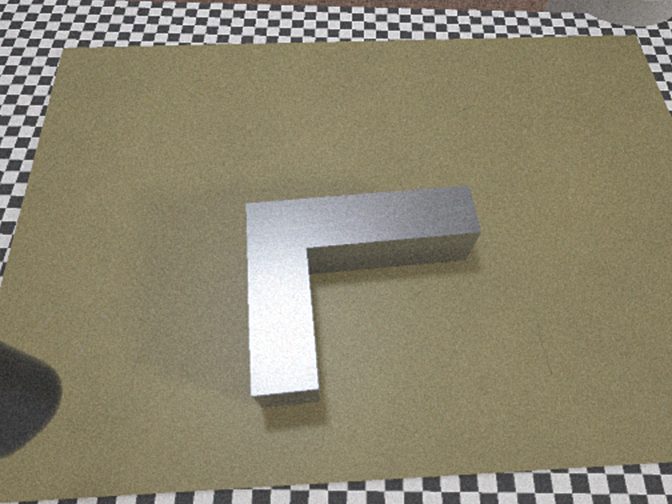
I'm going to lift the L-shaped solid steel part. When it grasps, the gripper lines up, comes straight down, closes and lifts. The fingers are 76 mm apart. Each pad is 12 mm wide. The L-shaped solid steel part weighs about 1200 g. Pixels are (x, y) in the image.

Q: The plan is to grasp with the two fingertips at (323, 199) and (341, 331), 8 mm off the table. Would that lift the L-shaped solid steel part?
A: Yes.
